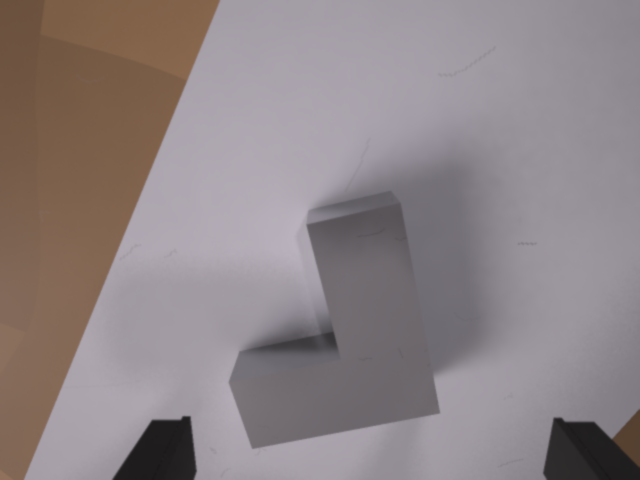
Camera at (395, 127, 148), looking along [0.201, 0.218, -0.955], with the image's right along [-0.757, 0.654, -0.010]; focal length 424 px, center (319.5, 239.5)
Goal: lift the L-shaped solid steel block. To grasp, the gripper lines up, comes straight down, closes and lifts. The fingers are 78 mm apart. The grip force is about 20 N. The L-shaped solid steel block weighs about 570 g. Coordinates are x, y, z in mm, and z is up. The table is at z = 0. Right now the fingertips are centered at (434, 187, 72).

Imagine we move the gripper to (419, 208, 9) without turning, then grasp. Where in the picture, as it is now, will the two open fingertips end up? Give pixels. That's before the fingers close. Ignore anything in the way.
(313, 328) and (526, 328)

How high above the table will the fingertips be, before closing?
9 mm

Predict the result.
It's held firmly, and lifts cleanly.

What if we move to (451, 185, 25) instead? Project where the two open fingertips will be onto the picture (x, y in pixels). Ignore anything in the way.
(196, 360) and (430, 361)

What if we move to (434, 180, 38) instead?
(211, 342) and (476, 342)
